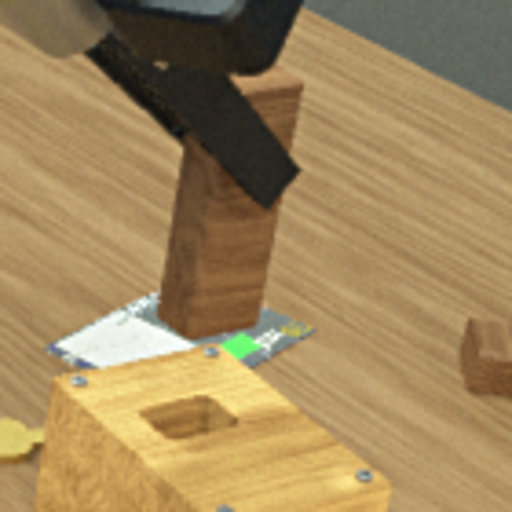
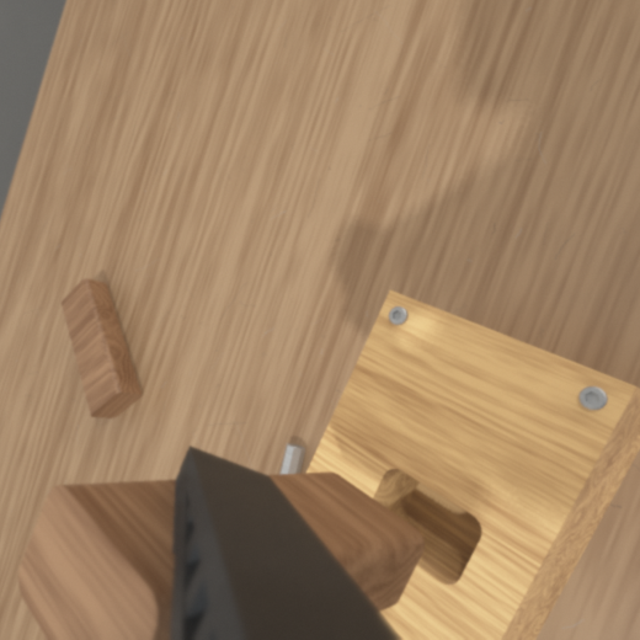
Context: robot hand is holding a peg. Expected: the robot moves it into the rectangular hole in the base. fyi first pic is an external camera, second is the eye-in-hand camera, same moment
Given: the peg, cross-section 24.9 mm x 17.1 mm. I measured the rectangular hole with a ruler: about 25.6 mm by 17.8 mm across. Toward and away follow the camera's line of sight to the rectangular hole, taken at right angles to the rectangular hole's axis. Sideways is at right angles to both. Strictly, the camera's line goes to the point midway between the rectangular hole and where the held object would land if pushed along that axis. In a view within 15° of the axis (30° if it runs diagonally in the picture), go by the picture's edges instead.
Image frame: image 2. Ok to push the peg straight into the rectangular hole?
Yes. It's lined up and straight, so slide it straight in.
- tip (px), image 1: [207, 319]
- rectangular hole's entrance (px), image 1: [188, 416]
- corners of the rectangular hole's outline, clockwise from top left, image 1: [132, 409], [207, 392], [244, 423], [169, 441]
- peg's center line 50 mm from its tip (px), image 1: [237, 149]
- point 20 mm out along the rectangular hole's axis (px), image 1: [199, 354]
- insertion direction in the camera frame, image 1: [-0.09, 0.84, 0.54]
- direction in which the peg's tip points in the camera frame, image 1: [-0.09, 0.84, 0.54]
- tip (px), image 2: [357, 535]
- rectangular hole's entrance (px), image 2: [419, 524]
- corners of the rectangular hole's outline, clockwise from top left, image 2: [389, 462], [487, 524], [453, 592], [360, 523]
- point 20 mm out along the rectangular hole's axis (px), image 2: [382, 531]
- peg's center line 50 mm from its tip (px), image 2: [190, 570]
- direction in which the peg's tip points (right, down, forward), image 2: [0.69, 0.17, 0.70]
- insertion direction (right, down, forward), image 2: [0.69, 0.17, 0.70]
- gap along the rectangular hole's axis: 31 mm
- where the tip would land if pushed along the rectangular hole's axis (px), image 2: [419, 523]
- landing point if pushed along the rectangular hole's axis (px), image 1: [189, 417]
